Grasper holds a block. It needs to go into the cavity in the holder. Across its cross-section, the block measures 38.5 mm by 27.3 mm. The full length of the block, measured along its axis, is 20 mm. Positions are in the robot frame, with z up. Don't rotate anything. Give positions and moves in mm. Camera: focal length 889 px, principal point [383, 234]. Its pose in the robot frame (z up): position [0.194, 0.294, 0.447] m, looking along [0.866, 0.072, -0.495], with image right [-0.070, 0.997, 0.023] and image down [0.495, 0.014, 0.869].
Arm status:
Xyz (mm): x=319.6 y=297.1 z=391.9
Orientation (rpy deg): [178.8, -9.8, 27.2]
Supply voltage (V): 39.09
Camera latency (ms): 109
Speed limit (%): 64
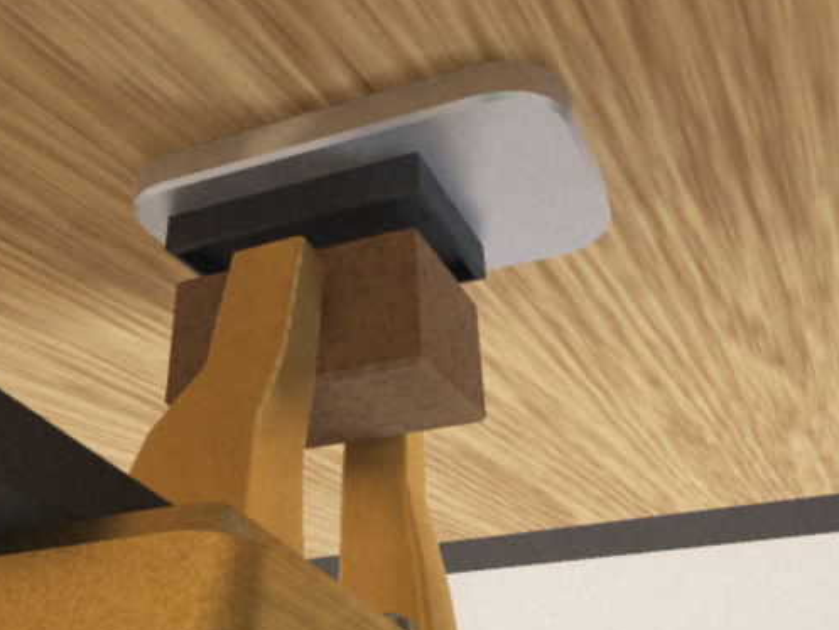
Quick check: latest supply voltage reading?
39.09 V
